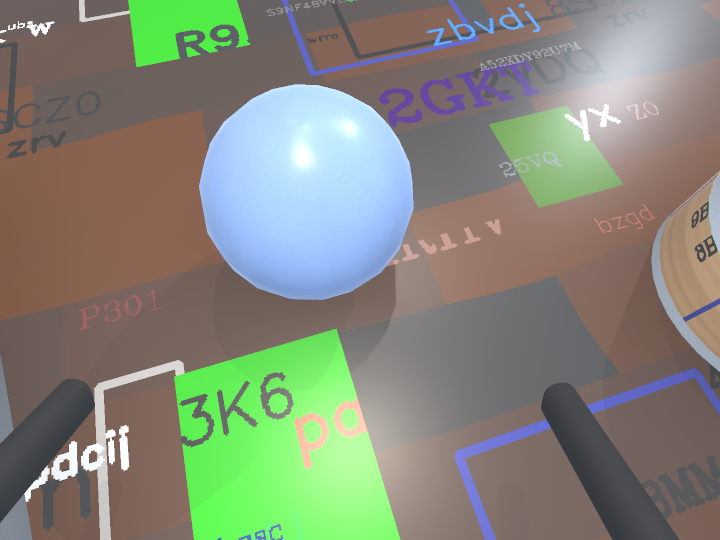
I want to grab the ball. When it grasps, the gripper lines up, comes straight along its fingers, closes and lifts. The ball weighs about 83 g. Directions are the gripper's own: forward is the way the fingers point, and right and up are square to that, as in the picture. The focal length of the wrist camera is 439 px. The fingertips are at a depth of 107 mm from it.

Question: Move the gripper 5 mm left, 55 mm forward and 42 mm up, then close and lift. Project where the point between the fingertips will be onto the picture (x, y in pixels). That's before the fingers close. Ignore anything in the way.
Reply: (313, 176)

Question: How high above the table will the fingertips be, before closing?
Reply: 32 mm

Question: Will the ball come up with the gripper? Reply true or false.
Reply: true
